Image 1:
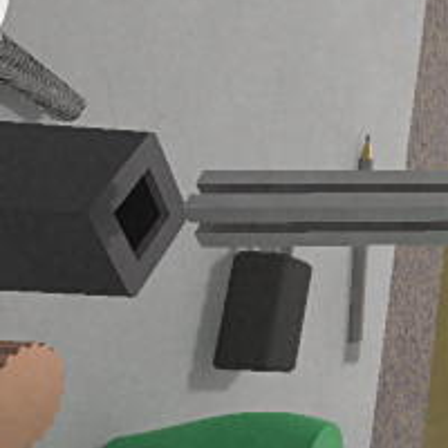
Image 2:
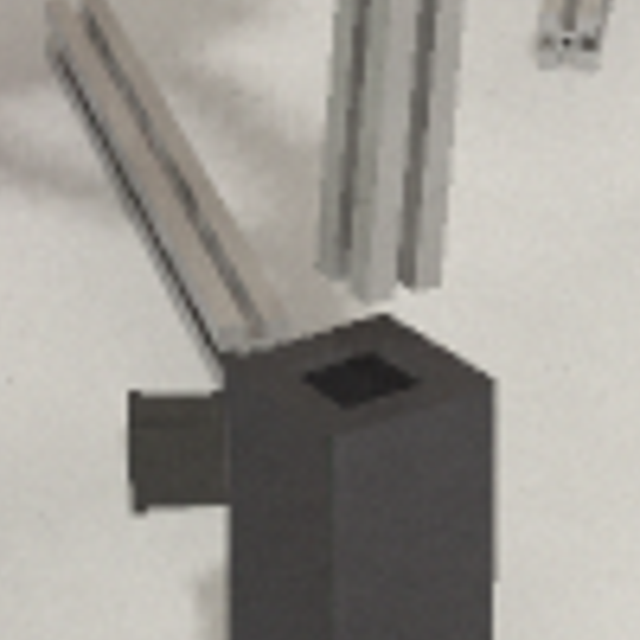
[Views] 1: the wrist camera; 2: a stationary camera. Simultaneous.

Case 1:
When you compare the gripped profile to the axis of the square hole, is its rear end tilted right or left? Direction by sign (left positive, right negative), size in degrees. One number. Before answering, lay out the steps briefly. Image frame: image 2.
Leading end at (377, 277)
20 mm back along its center line: (391, 108)
If it were straight, that would be at (378, 106)
The difference has a component of 13.0 px right
At about 9.18 px/mm, that's 13.0 / 9.18 = 1.4 mm
Its rear end leans asin(1.4 / 20) = 4° that way, so its leading end points left
So: -4
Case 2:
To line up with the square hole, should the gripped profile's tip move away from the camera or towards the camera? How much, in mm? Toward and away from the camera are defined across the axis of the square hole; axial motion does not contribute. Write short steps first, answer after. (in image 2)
Image 2: leading end at (377, 277), square hole at (360, 373)
Image 1: leading end at (202, 208), square hole at (143, 214)
Let g be the gap along the axis, d the offset away from image 2's camera, and s the offset to the right in image 2
s ≈ 1.9 mm
In image 2 it looks 10.2 mm out along the axis: 0.9 g + 0.43 d = 10.2
In image 1 it looks 8.6 mm out along the axis: 0.88 g - 0.47 d - 0.09 s = 8.6
Solving: g = 10.7 mm, d = 1.4 mm
So: Towards, 1.4 mm
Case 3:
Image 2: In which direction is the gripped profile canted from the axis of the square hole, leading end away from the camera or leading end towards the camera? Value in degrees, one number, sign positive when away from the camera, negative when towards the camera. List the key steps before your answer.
Leading end at (377, 277)
20 mm back along its center line: (391, 108)
If it were straight, that would be at (378, 106)
The difference has a component of 2.2 px towards the camera
At about 3.5 px/mm, that's 2.2 / 3.5 = 0.6 mm
Its rear end leans asin(0.6 / 20) = 2° that way, so its leading end points away from the camera
So: 2
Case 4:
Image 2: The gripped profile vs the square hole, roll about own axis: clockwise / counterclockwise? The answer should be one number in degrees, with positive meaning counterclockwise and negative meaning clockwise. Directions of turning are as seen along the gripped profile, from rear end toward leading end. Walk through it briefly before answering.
Across its leading end, its midline runs from (340, 287) to (414, 267)
Matched to the square hole, that would run from (340, 287) to (414, 267)
So it's rolled about 0°
So: 0
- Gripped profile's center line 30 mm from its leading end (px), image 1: (375, 208)
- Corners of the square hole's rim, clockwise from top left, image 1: (148, 173), (166, 214), (138, 254), (118, 213)
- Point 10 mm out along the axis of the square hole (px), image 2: (360, 288)
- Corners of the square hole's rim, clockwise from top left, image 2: (293, 368), (372, 343), (426, 377), (347, 403)
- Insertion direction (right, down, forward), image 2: [-0.01, 0.98, 0.19]
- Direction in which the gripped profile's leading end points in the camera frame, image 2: [-0.09, 0.97, 0.22]
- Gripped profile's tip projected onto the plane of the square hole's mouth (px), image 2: (377, 367)
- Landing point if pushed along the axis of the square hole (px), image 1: (139, 204)
